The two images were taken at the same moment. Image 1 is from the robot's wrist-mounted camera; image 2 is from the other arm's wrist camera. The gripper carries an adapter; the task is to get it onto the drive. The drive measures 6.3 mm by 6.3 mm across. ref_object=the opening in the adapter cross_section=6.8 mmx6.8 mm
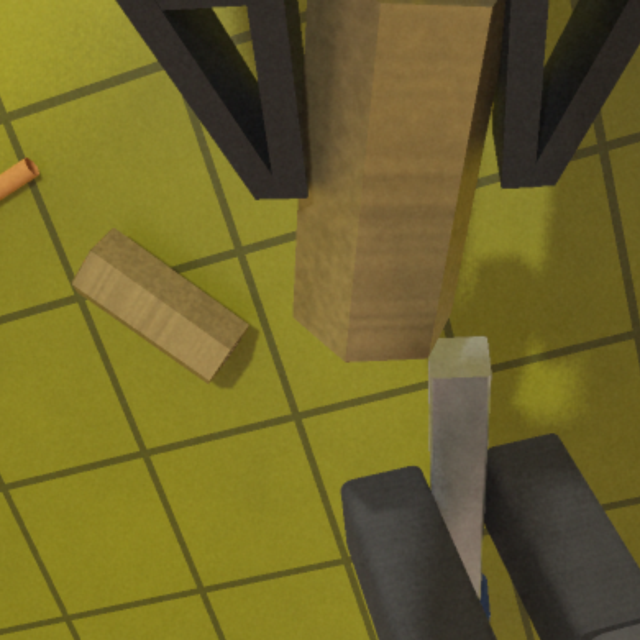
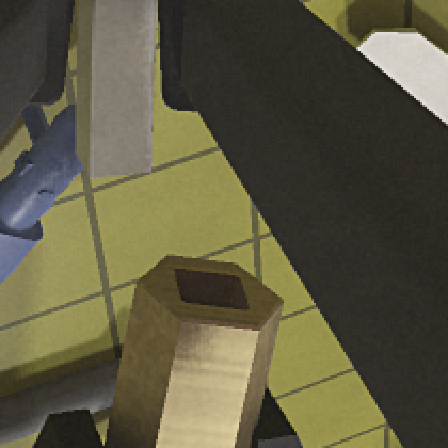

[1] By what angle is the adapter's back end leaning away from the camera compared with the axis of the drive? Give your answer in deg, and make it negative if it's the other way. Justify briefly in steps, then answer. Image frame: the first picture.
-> If it were straight, the adapter would be seen about 52° from end-on
It's seen about 53° from end-on
Its back end leans 53 - 52 = 1° farther from the camera, so its leading end points closer to the camera
So: 1
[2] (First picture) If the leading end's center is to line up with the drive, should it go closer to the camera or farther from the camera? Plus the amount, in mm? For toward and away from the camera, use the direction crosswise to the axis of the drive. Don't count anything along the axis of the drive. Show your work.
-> The first picture: leading end at (373,317), drive at (458,357)
The second picture: leading end at (211,288), drive at (113,161)
Let g be the gap along the axis, d the offset away from the first picture's camera, and s the offset to the right in the first picture
s ≈ -8.3 mm
In the first picture it looks 3.6 mm out along the axis: 0.76 g + 0.65 d + 0.04 s = 3.6
In the second picture it looks 11.9 mm out along the axis: 0.91 g - 0.39 d + 0.11 s = 11.9
Solving: g = 11.1 mm, d = -6.9 mm
So: Farther, 6.9 mm
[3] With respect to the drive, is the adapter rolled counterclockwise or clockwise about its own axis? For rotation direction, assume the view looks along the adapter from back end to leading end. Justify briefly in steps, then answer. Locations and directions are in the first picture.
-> Across its leading end, its midline runs from (297,319) to (446,314)
Matched to the drive, that would run from (297,310) to (448,323)
So it's rolled about 11° counterclockwise
So: Counterclockwise
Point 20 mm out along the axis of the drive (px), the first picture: (461,184)
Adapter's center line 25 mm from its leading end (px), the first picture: (407,38)
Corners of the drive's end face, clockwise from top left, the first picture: (427,338), (487,336), (491,376), (429,378)
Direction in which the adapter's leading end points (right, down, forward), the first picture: [-0.11, 0.67, 0.74]
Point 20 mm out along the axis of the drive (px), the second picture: (108,345)
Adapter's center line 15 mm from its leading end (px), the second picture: (182,426)
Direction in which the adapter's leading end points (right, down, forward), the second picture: [0.18, -0.97, -0.18]
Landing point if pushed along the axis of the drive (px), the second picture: (215,183)
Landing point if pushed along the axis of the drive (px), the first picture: (379,405)
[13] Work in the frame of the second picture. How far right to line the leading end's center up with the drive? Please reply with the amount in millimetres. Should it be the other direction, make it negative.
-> -10.0
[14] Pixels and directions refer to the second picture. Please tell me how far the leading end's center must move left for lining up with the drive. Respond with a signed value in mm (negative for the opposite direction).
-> 10.0
